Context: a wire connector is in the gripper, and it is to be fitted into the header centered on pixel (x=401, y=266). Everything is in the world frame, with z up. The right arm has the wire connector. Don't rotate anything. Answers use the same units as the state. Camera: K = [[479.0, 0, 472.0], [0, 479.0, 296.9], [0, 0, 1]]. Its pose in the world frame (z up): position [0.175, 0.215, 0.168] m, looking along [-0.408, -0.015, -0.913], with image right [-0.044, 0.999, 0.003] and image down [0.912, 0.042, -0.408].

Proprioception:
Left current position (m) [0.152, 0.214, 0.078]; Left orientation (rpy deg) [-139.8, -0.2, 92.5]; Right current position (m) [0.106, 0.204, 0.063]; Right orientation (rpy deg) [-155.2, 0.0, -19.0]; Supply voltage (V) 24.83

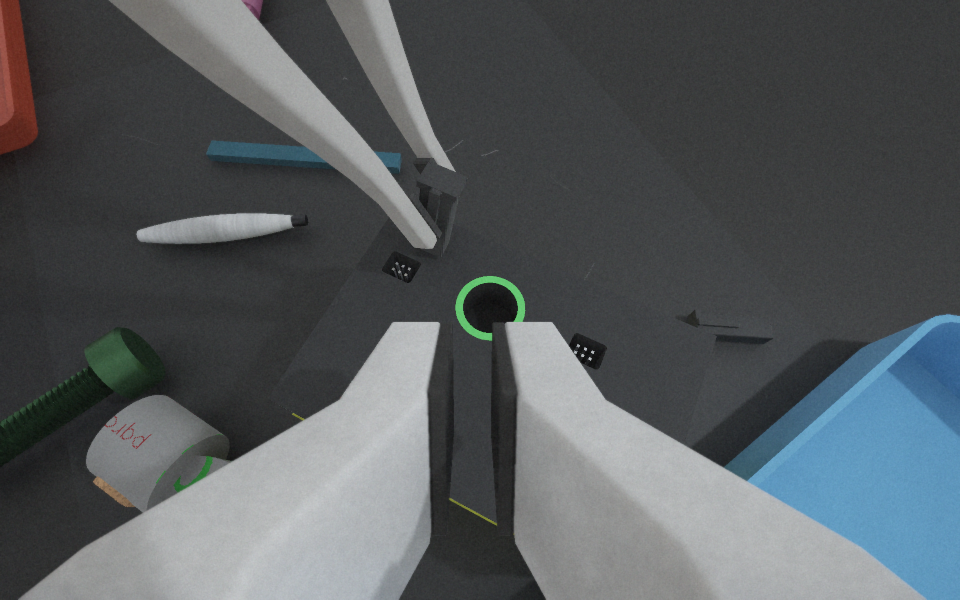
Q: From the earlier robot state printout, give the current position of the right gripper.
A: [0.106, 0.204, 0.063]
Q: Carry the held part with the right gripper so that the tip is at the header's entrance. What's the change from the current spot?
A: [0.007, -0.008, -0.001]
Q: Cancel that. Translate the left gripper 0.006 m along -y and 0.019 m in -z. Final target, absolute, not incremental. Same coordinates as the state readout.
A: [0.152, 0.208, 0.059]
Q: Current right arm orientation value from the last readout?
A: [-155.2, 0.0, -19.0]
